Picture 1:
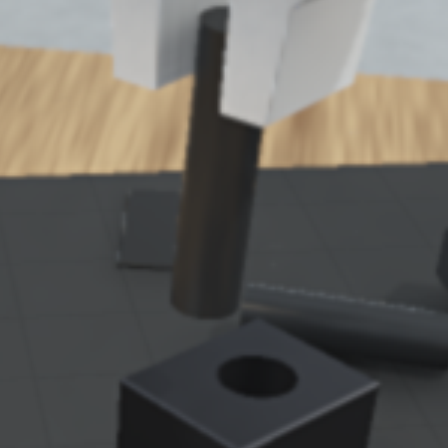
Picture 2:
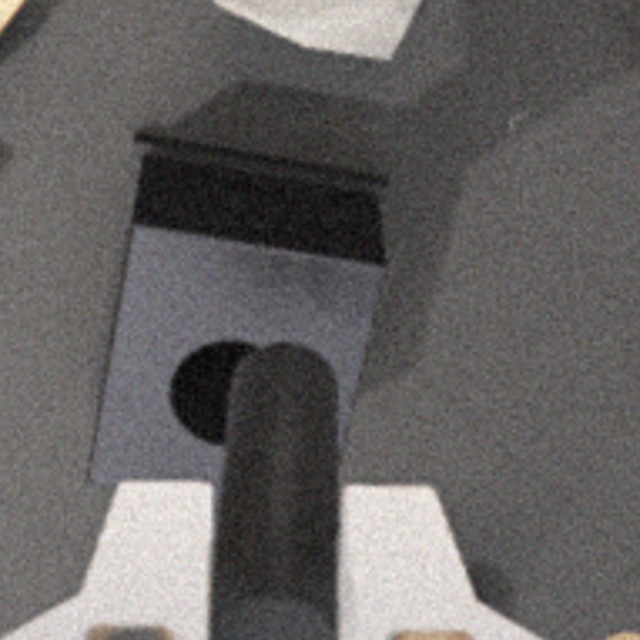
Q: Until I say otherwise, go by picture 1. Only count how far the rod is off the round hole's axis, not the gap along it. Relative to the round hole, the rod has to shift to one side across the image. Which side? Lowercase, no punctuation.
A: right
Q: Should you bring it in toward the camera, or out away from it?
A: Out away from it
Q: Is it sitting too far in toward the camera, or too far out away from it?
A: Too far in toward the camera
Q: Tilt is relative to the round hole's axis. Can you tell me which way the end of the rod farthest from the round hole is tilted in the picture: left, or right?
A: Right
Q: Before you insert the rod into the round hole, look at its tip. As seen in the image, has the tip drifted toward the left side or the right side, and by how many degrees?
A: The left side, 2 degrees
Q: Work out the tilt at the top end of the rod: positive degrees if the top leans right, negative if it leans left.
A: +2°
